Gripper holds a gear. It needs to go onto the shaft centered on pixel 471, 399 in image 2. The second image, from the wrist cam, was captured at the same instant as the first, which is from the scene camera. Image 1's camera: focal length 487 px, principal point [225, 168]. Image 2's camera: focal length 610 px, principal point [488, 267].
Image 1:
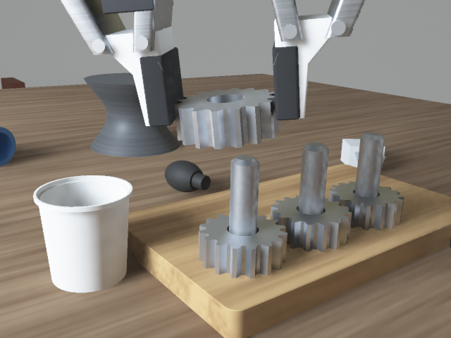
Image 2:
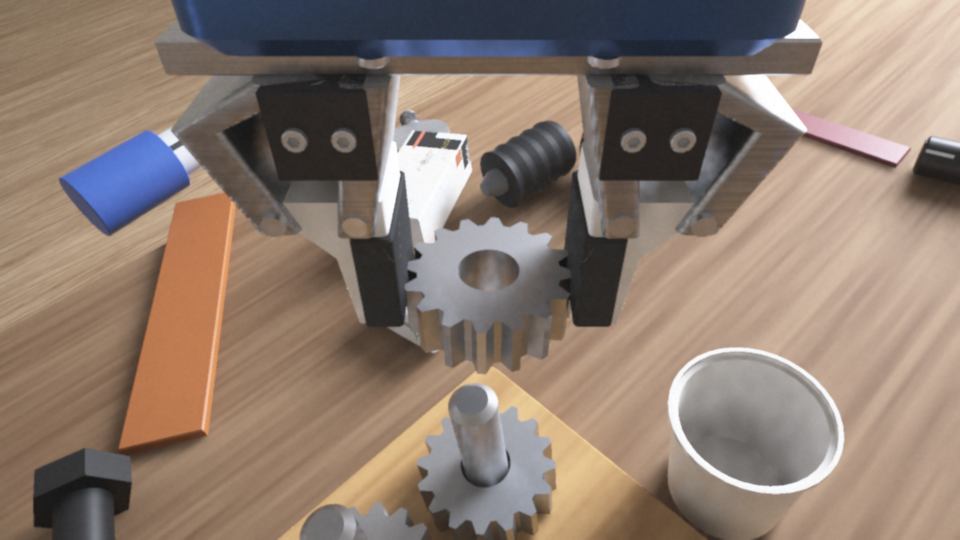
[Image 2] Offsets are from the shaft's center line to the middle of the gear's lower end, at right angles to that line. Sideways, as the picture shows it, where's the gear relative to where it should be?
Too far right

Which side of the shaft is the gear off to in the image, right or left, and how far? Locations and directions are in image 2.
Right, 7.9 mm

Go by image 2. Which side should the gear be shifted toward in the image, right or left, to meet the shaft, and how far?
Left, 7.9 mm

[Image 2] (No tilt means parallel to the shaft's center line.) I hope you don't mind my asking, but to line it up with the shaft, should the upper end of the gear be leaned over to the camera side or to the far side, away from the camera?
Camera side

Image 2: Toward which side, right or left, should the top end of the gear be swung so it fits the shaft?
left

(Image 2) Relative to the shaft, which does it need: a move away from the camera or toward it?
toward

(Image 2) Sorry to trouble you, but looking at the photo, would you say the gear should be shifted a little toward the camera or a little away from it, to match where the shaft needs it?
toward
